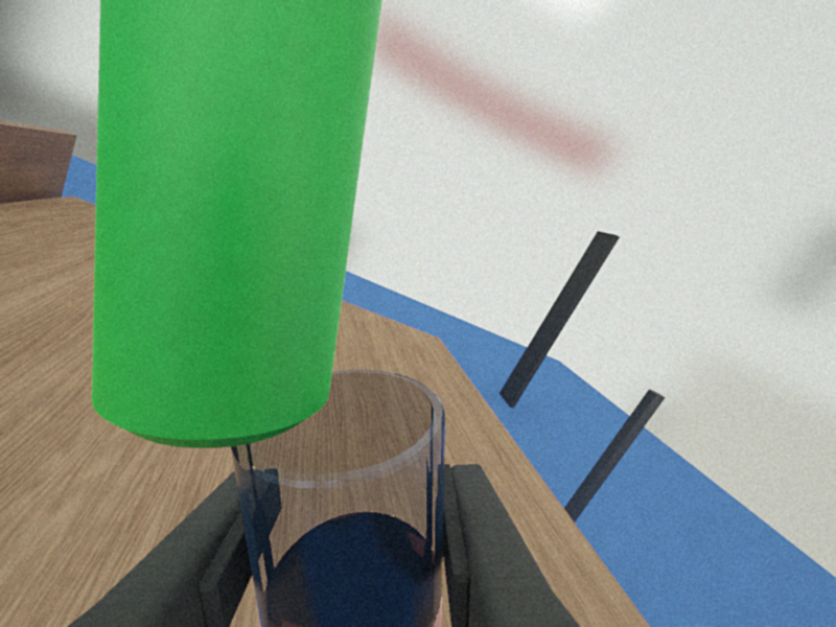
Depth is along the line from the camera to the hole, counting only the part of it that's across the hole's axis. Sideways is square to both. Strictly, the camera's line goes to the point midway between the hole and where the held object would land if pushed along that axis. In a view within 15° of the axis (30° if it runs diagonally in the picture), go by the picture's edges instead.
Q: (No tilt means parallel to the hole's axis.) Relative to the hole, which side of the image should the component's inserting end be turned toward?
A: Right
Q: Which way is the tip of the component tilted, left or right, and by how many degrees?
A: Left, 11 degrees
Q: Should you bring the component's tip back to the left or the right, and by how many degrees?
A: The right, 11°
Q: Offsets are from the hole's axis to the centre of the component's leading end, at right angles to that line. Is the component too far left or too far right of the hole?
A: left
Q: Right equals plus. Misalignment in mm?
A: -12 mm
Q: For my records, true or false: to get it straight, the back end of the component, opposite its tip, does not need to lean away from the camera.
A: True
